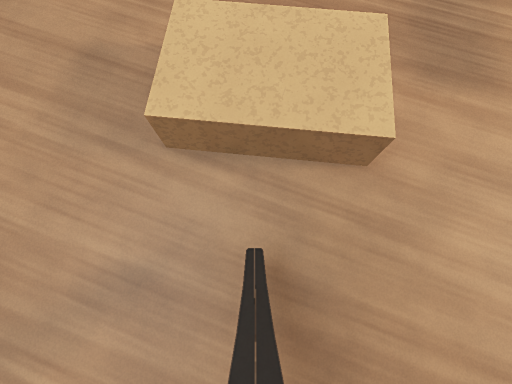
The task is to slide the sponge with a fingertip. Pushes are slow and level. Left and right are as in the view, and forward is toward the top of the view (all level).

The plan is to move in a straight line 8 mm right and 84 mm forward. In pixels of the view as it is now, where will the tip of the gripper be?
(272, 71)

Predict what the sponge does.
It slides along with almost no turn.

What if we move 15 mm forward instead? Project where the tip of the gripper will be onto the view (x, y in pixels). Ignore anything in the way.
(255, 214)

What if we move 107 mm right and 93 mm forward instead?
(474, 58)

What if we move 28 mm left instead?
(181, 252)
